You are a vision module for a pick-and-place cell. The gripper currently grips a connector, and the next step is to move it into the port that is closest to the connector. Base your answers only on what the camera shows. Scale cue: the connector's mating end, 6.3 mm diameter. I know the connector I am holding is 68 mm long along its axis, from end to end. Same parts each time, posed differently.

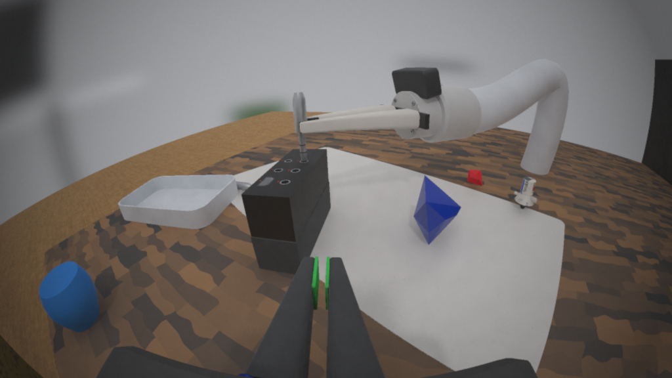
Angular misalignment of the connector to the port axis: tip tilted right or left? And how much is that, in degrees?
0 deg
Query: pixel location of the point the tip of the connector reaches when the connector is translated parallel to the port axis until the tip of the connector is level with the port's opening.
[304, 161]
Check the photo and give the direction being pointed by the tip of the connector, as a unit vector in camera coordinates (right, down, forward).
[0.04, 0.90, 0.43]

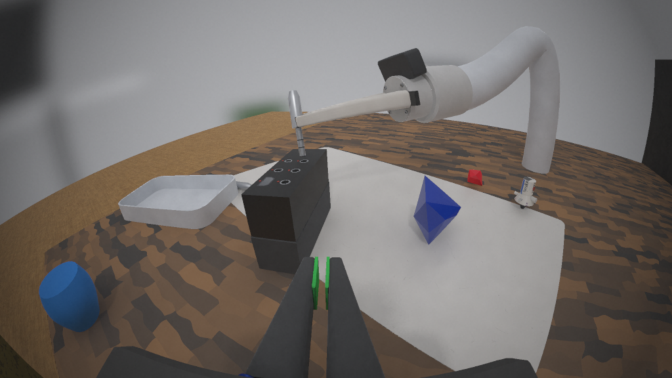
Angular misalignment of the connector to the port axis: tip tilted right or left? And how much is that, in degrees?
right, 4 deg
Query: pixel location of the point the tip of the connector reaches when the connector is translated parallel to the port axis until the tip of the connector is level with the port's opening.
[303, 160]
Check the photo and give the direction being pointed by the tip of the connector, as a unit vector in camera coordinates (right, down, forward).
[0.15, 0.97, 0.16]

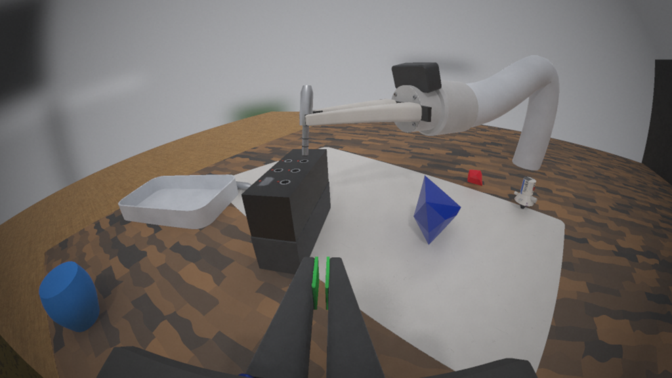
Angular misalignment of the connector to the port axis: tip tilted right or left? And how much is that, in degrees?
left, 6 deg
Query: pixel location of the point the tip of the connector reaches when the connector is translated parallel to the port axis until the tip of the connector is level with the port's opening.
[305, 161]
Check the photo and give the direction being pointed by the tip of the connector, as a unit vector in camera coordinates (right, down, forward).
[-0.05, 0.94, 0.34]

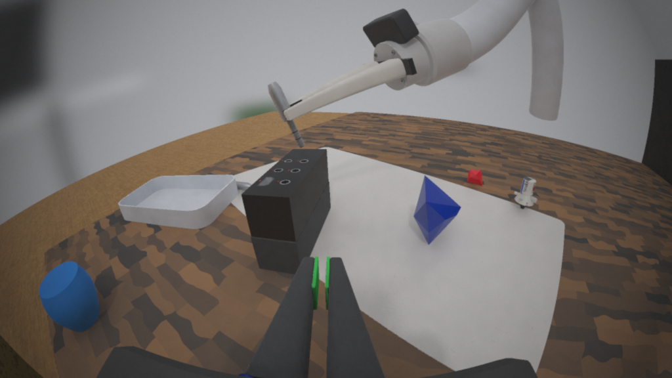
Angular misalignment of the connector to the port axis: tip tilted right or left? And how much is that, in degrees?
right, 20 deg
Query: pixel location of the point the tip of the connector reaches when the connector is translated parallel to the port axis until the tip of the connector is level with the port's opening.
[303, 161]
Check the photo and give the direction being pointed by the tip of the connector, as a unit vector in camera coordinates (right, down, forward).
[0.37, 0.79, 0.49]
